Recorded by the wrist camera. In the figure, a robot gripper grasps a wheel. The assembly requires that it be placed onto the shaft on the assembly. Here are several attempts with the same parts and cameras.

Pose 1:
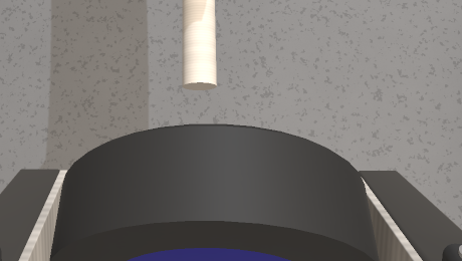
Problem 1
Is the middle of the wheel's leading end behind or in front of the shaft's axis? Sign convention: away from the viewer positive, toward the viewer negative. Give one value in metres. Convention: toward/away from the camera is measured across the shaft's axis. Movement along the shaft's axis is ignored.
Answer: -0.0209
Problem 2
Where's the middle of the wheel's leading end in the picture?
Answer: (211, 196)
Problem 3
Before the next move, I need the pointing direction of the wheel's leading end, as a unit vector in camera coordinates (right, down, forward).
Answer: [0.04, -0.76, 0.65]

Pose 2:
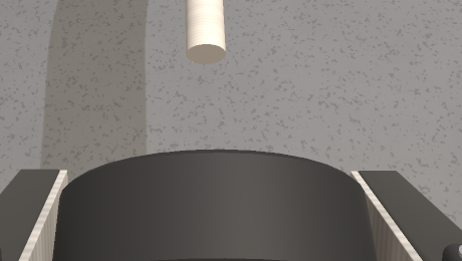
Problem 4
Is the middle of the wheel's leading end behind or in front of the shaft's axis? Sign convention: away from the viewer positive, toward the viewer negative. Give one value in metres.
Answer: 0.0045
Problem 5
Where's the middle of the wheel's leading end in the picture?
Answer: (210, 202)
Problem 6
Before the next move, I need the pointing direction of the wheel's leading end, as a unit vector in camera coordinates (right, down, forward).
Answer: [0.01, -0.83, 0.55]

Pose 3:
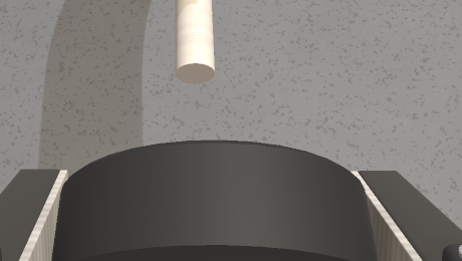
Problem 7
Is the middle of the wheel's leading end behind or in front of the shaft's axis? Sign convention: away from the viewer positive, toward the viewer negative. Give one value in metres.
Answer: 0.0035
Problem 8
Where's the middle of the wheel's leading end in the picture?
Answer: (210, 200)
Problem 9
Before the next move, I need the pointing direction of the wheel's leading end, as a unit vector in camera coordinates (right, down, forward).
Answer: [0.02, -0.81, 0.59]

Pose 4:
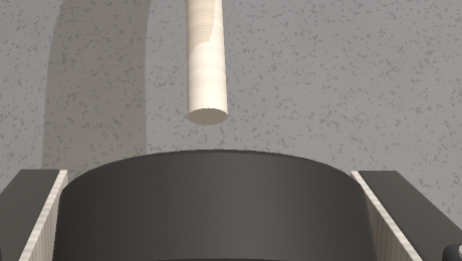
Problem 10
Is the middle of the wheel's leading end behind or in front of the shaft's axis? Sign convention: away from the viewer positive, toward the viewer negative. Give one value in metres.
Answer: 0.0000
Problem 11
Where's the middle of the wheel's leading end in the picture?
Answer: (210, 202)
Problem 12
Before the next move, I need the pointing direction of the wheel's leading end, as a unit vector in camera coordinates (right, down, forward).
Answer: [0.01, -0.83, 0.55]

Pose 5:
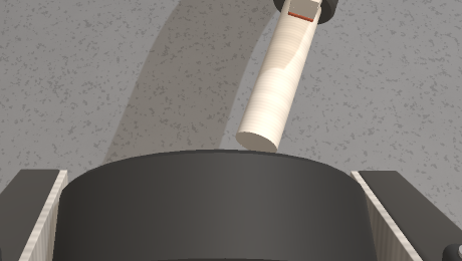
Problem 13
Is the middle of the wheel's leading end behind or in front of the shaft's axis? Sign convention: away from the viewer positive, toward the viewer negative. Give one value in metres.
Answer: 0.0035
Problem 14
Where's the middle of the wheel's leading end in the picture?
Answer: (210, 202)
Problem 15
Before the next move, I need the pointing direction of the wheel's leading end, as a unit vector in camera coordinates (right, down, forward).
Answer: [0.01, -0.83, 0.55]

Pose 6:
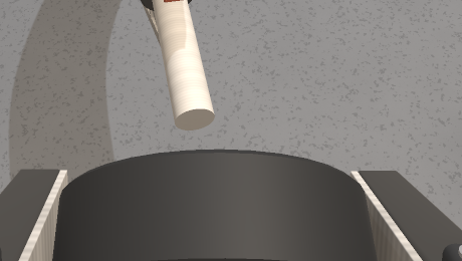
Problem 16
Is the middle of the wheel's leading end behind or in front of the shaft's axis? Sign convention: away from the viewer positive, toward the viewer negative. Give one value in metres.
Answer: 0.0013
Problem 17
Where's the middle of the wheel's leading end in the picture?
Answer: (210, 202)
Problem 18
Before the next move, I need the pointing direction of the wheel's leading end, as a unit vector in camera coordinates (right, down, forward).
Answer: [0.01, -0.83, 0.55]

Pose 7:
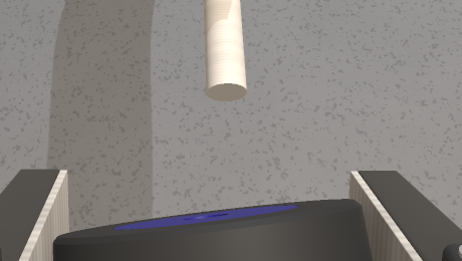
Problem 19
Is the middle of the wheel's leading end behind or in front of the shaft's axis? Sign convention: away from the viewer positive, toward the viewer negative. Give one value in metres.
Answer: 0.0014
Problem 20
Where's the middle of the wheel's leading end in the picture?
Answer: (205, 216)
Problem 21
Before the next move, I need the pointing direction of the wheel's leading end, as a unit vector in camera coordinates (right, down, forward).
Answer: [-0.12, -0.95, 0.29]

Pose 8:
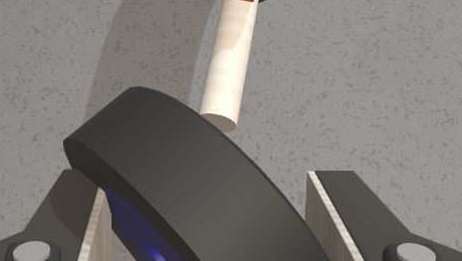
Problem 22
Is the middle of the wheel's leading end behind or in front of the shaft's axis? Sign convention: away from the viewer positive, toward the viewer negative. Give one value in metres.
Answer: -0.0002
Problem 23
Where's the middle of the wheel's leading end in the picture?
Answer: (222, 202)
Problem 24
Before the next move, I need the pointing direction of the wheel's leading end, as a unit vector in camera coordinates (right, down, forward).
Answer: [0.72, -0.56, 0.40]
